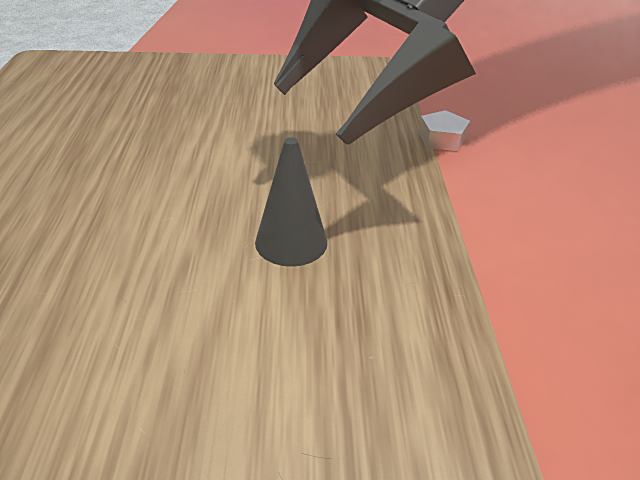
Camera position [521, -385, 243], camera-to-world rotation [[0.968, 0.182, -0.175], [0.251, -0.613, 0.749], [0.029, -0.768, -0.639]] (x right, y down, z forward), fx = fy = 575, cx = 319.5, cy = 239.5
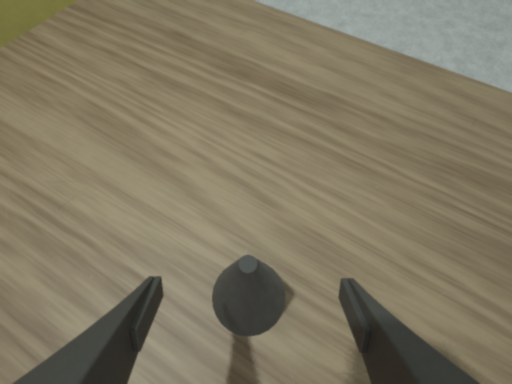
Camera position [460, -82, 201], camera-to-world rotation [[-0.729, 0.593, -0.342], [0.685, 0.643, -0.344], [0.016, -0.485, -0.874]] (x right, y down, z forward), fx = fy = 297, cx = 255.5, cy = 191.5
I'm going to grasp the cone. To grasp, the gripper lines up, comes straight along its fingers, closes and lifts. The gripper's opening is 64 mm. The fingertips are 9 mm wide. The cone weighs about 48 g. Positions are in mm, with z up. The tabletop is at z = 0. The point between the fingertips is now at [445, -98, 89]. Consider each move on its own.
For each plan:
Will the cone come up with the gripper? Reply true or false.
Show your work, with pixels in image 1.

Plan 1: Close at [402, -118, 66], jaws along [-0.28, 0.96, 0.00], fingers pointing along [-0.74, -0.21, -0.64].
Open fingertips: [232, 128] and [221, 186]
Their height above the table: 66 mm
Way in: clear.
Between the pads: nothing. They close 9 mm to the side of it.
Answer: false

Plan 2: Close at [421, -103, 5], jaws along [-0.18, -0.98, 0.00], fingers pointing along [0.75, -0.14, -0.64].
Open fingertips: [244, 254] and [291, 201]
Their height above the table: 5 mm
Way in: clear.
The fingers overlap it by 7 mm from their tips.
They meet a corner or a slope.
That's too steep for friction to hold.
Answer: false

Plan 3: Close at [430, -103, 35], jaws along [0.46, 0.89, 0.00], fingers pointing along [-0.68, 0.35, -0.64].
Open fingertips: [244, 213] and [317, 171]
Their height above the table: 35 mm
Way in: clear.
The fingers overlap it by 27 mm from their tips.
Width at the pads: 28 mm
Once gripped, the pads press on it about 20° from head-on.
Weight: about 48 g
Center of mass: [291, 214]
The pads can hold that.
Answer: true
